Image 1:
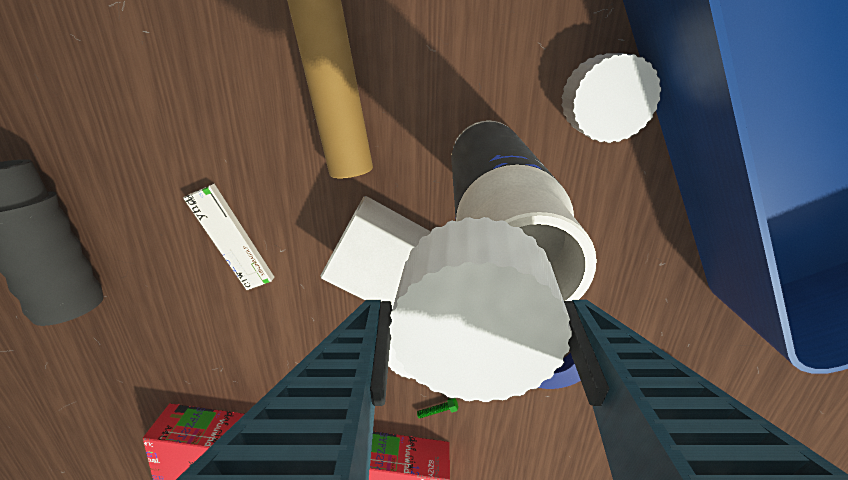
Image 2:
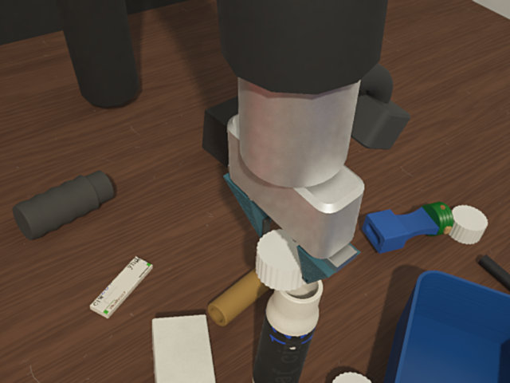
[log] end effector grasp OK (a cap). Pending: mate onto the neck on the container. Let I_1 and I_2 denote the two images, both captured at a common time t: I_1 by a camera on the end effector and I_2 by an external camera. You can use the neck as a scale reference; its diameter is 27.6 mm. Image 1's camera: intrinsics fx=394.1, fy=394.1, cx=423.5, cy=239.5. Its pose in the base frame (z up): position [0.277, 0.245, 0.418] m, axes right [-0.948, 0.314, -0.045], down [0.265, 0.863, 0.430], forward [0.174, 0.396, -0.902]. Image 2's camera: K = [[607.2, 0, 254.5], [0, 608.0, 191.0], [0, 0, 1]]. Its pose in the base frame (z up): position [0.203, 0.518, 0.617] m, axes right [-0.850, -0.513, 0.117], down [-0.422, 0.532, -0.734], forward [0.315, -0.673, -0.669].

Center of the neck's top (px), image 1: (533, 270)
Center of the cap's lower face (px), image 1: (476, 284)
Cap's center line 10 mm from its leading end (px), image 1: (476, 313)
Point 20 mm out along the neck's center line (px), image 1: (556, 327)
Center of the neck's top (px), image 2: (299, 283)
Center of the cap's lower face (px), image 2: (283, 269)
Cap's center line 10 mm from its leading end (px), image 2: (284, 258)
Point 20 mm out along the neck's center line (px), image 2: (305, 261)
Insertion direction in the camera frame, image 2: [-0.12, 0.73, 0.67]
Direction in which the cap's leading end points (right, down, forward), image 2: [-0.05, 0.75, 0.66]
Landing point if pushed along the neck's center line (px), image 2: (282, 271)
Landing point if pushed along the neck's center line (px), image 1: (475, 279)
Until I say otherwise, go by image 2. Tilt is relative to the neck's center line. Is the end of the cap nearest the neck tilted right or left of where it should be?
right
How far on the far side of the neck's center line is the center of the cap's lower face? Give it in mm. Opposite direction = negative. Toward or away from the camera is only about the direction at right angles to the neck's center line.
+5.5
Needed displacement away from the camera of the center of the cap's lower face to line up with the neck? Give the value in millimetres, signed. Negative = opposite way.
-5.5
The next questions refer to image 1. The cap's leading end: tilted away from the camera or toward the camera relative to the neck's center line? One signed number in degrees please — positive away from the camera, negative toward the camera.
-1
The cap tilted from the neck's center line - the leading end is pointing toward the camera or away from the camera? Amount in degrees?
1 deg toward
